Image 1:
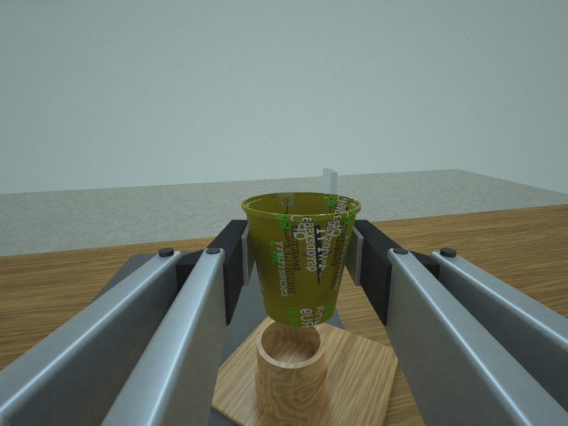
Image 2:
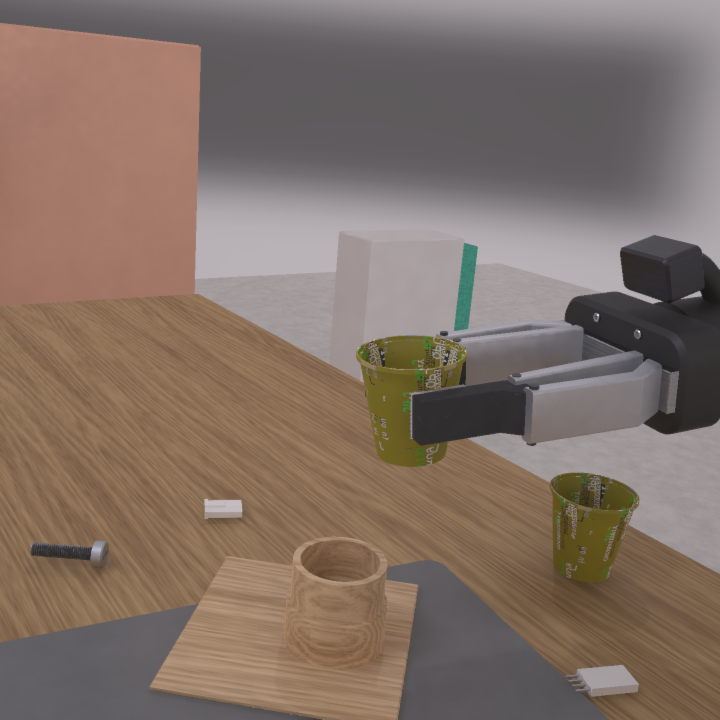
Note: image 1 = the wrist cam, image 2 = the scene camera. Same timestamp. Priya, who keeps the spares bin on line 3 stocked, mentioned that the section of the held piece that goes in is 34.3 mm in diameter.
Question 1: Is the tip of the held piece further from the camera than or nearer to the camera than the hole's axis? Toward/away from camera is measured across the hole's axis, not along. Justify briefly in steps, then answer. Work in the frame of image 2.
Image 2: tip at [411, 451], hole at [340, 560]
Image 1: tip at [299, 305], hole at [290, 338]
Let g be the gap along the axis, d the offset away from image 2's camera, and s the offset to the right in image 2
s ≈ 29.8 mm
In image 2 it looks 54.8 mm out along the axis: 0.87 g + 0.5 d - 0.02 s = 54.8
In image 1 it looks 4.2 mm across the axis (right is positive): 0.91 d - 0.4 s = 4.2
Solving: g = 53.5 mm, d = 17.7 mm
Answer: Further
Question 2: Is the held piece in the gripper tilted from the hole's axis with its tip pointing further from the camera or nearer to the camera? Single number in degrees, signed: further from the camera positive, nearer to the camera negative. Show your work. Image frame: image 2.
Tip at [411, 451]
50 mm back along its center line: [411, 355]
If it were straight, that would be at [421, 355]
The difference has a component of 1.2 px nearer to the camera
At about 0.59 px/mm, that's 1.2 / 0.59 = 2.0 mm
Its top leans asin(2.0 / 50) = 2° that way, so its tip points further from the camera
Answer: +2
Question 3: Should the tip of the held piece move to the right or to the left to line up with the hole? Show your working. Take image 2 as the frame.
Tip at [411, 451], hole at [340, 560]
Gap along the axis ≈ 53.7 mm
Pushed straight in, it lands at [401, 548]
Its miss has a component of 59.2 px to the right
Scale that way ≈ 1.99 px/mm
Offset = 59.2 / 1.99 = 29.7 mm
Answer: Left
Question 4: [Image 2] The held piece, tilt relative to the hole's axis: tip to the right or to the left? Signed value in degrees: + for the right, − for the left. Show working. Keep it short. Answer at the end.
Tip at [411, 451]
50 mm back along its center line: [411, 355]
If it were straight, that would be at [421, 355]
The difference has a component of 10.1 px to the left
At about 2.1 px/mm, that's 10.1 / 2.1 = 4.8 mm
Its top leans asin(4.8 / 50) = 6° that way, so its tip points to the right
Answer: +6
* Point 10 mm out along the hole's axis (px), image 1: [290, 326]
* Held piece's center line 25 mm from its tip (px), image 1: [299, 257]
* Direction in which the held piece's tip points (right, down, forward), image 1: [0.00, 0.97, 0.23]
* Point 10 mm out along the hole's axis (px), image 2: [341, 541]
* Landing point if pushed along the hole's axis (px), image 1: [298, 385]
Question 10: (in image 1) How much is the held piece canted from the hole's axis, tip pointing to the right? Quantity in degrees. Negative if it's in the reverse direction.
0
